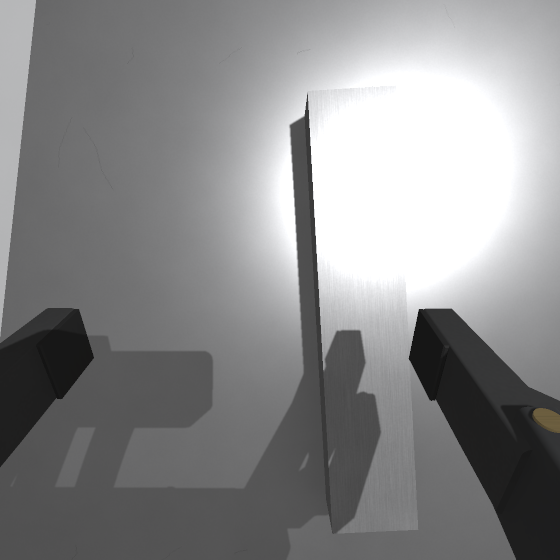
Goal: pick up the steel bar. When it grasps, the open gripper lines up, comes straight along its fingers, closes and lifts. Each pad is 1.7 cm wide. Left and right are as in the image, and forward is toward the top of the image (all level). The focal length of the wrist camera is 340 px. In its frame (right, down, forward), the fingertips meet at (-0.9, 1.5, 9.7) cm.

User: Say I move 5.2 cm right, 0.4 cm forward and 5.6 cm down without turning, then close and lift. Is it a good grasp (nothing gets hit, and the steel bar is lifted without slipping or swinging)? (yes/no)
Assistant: yes

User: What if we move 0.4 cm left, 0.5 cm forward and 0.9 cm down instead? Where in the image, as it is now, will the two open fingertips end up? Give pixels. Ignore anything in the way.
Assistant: (90, 312) and (387, 312)

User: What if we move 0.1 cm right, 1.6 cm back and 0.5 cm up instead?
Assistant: (82, 397) and (424, 398)

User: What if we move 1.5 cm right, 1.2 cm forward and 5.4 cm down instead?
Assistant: (191, 285) and (401, 285)

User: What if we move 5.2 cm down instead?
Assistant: (155, 312) and (368, 312)

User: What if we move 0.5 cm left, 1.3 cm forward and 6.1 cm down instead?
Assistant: (153, 281) and (352, 281)

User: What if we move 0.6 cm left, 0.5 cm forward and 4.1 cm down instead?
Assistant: (130, 303) and (358, 303)
